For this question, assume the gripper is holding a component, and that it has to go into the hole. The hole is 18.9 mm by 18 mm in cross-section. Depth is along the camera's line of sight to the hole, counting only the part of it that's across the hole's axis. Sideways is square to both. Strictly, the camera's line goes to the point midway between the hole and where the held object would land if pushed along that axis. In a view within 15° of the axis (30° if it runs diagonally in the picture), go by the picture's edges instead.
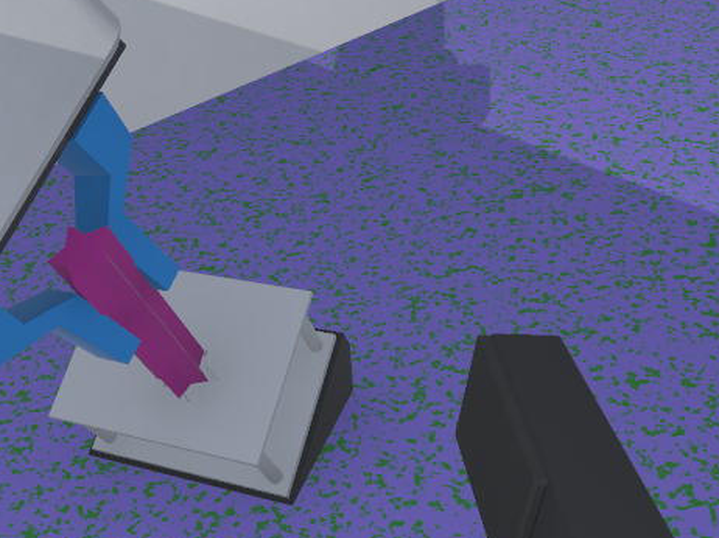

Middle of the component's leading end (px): [184, 371]
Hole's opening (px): [190, 374]
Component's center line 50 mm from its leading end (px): [128, 306]
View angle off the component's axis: 28.5 deg
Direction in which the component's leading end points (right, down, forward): [0.26, 0.43, 0.86]
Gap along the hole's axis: 2 mm
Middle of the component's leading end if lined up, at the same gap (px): [187, 371]
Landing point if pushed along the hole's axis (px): [186, 373]
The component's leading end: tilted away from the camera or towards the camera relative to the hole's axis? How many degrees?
Away, 2.4 deg
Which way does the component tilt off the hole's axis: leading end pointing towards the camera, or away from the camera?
Away
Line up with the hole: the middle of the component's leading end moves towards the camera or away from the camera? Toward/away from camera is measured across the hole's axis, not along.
Towards
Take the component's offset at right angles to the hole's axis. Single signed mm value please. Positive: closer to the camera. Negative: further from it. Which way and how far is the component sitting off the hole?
-1
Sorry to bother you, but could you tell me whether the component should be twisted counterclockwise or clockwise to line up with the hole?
Counterclockwise
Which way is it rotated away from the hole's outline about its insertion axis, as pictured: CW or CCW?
CW
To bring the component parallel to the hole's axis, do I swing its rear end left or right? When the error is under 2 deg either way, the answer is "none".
none
